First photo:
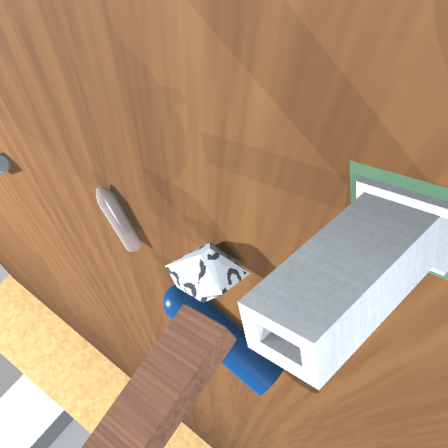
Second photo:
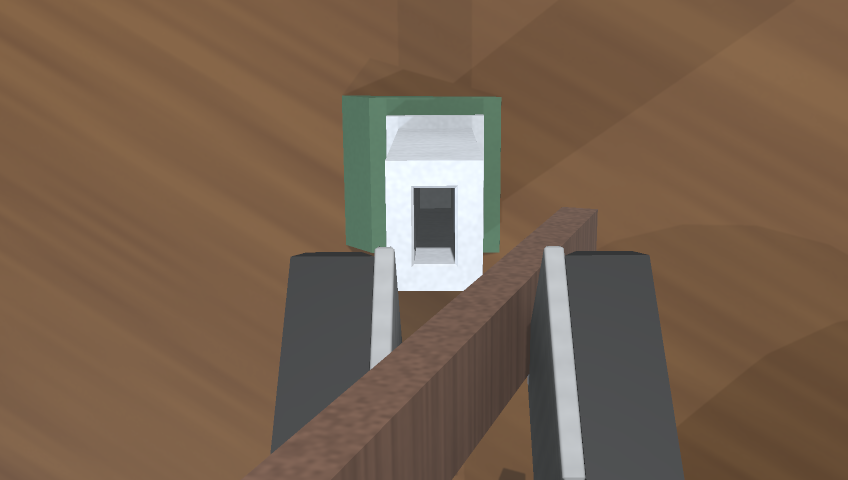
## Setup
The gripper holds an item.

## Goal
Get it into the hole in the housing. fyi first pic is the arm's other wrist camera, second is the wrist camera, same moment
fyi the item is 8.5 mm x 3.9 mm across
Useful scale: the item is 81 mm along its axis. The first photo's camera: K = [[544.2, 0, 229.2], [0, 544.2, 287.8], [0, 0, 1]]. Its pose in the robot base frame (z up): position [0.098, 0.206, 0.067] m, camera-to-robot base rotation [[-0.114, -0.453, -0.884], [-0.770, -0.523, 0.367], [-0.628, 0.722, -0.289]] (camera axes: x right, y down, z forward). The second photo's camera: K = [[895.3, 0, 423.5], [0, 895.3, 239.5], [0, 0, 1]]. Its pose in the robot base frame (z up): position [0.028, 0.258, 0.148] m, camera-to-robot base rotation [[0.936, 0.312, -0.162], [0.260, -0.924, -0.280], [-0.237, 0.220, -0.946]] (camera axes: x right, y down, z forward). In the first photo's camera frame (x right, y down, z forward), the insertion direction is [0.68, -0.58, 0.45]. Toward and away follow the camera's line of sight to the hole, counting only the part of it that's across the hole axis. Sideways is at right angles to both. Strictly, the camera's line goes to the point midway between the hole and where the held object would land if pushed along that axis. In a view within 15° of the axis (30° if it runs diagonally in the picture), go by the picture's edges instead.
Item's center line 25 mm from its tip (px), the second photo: (516, 313)
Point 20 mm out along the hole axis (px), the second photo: (433, 267)
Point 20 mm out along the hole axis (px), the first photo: (194, 426)
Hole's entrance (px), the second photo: (434, 226)
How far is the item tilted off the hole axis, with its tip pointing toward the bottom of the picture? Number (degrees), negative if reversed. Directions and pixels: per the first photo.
-13.4
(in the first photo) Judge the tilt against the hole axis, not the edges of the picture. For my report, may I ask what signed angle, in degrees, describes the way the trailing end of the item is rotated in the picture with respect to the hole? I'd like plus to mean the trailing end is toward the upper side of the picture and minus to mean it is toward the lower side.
-13.4°
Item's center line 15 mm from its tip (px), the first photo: (148, 410)
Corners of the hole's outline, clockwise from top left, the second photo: (413, 188), (455, 188), (455, 264), (414, 264)
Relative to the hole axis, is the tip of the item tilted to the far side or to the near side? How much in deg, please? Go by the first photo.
16.5° to the near side
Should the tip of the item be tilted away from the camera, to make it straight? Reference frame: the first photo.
Yes
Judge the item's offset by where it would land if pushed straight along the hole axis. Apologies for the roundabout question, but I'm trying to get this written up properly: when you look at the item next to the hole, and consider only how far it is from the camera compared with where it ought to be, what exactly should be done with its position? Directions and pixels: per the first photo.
Move it farther from the camera
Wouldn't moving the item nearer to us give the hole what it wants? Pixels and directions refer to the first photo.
No
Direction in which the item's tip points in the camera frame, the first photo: [0.56, -0.81, 0.19]
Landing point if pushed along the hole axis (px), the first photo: (263, 274)
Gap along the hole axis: 11.5 mm
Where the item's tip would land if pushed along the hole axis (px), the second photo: (565, 223)
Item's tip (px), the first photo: (210, 320)
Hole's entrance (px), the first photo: (277, 345)
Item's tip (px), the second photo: (579, 244)
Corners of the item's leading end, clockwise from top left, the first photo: (184, 303), (226, 326), (237, 338), (196, 314)
